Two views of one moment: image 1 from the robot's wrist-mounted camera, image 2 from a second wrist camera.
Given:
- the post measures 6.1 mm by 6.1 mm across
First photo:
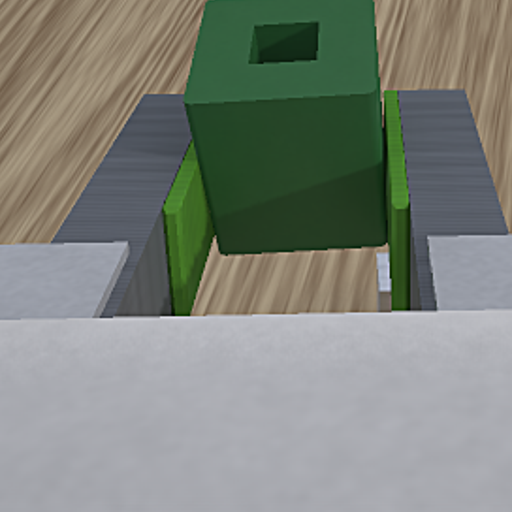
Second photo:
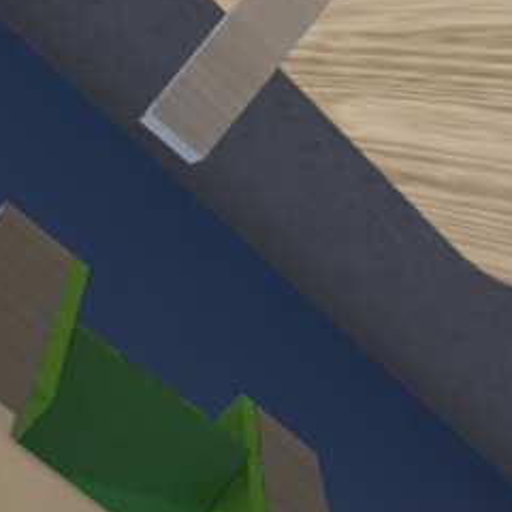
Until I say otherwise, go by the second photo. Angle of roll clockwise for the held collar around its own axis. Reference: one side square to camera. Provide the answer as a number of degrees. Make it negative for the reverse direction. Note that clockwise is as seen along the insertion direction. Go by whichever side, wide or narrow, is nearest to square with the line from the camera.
13
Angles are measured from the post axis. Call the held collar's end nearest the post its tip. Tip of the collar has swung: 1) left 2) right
1
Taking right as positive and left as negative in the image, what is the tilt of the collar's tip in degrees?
-3°
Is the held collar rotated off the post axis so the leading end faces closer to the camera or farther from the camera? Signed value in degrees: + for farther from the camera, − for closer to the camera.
-2
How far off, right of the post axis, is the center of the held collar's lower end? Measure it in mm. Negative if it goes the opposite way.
11.4
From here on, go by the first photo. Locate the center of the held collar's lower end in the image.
(306, 192)
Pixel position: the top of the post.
(401, 270)
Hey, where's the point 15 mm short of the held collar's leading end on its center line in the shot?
(291, 88)
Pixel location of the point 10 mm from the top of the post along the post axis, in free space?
(402, 216)
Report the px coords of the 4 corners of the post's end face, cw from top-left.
(376, 253), (423, 250), (428, 288), (379, 291)
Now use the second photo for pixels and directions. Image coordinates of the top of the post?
(170, 139)
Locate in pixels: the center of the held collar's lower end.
(148, 375)
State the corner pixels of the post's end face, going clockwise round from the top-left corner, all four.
(139, 120), (149, 112), (203, 158), (190, 163)
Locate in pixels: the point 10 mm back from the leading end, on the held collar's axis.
(79, 470)
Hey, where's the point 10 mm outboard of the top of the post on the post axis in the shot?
(99, 226)
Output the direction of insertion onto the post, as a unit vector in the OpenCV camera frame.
[0.62, -0.78, 0.12]
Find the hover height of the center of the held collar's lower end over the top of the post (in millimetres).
17.4
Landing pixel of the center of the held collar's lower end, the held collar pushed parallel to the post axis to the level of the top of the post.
(272, 219)
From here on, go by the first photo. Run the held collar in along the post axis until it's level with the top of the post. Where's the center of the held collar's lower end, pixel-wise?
(314, 291)
